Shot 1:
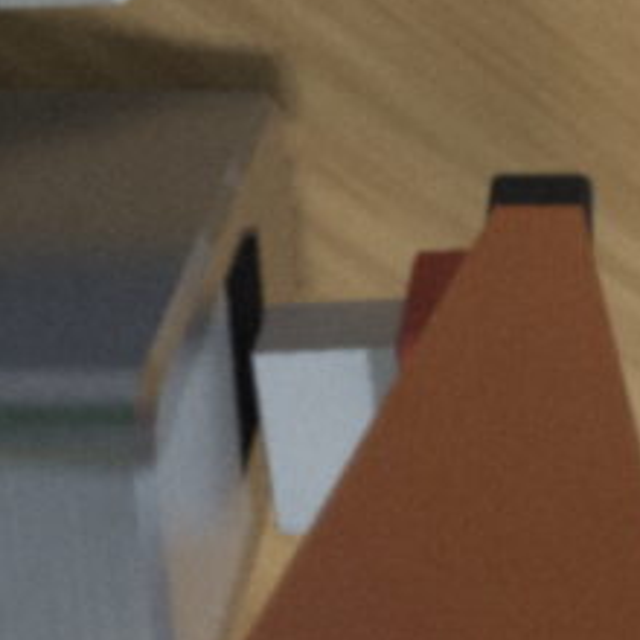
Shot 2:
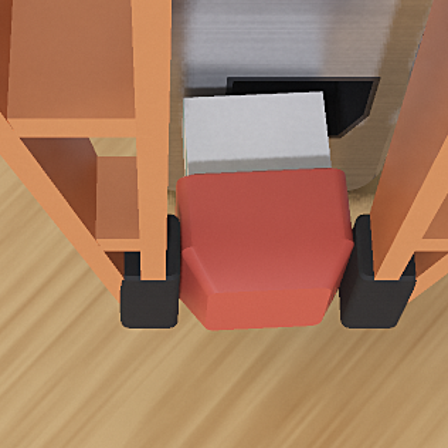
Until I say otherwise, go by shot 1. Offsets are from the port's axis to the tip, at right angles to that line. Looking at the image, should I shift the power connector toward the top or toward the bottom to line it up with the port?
Shift it toward the top of the image.
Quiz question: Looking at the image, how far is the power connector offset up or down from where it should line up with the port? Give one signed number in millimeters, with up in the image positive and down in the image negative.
-6.5 mm
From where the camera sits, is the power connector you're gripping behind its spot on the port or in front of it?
Behind
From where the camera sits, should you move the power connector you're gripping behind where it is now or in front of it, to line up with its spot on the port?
In front
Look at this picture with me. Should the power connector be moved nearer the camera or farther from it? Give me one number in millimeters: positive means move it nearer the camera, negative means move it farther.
+3.9 mm
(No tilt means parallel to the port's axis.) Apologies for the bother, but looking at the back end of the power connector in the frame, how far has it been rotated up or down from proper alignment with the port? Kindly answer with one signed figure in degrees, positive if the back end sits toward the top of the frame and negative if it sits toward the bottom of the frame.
+3°
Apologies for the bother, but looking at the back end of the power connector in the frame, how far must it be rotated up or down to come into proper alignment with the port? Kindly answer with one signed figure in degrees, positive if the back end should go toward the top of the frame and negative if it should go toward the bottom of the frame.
-3°
